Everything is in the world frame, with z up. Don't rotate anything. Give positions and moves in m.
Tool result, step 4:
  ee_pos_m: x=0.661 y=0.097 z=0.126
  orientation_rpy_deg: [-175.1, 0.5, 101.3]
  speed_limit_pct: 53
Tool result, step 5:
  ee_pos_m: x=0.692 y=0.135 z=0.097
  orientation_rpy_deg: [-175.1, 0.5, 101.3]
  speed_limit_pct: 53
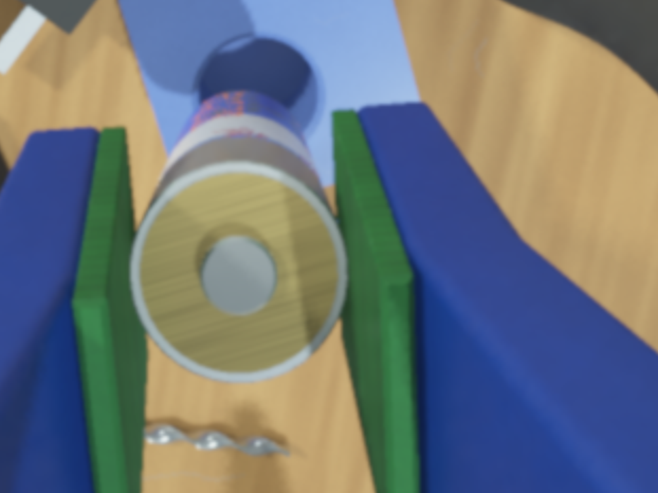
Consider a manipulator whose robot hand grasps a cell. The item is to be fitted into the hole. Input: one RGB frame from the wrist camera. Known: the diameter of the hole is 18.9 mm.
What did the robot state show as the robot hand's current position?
x=0.692 y=0.135 z=0.097
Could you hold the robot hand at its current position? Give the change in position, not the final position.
x=0.000 y=0.000 z=0.000
